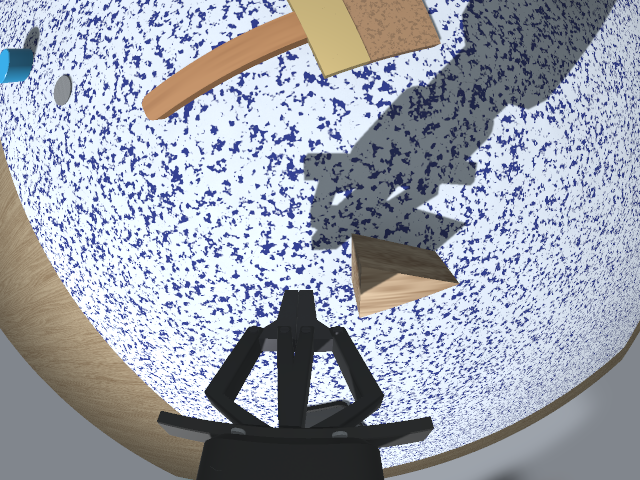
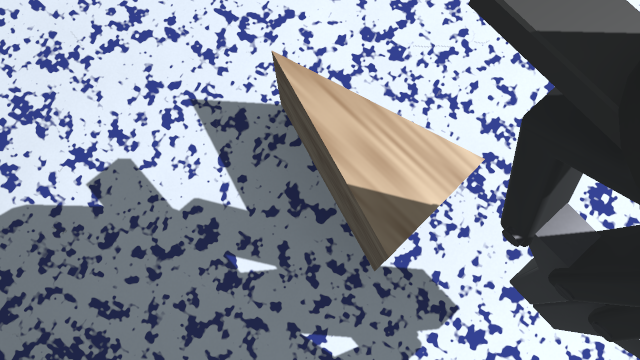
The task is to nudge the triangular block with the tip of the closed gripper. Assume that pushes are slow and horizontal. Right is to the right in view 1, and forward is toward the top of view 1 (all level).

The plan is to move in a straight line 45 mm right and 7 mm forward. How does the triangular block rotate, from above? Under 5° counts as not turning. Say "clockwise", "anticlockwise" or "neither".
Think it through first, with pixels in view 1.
The push goes from (299, 296) to (374, 286).
In view 1, it goes mostly right.
The center of mass is at (387, 271). Projected to the push's height, it's at (393, 283).
The push's line passes through the center of mass.
Pushing right, through the center of mass, slides it with almost no turn.
Answer: neither
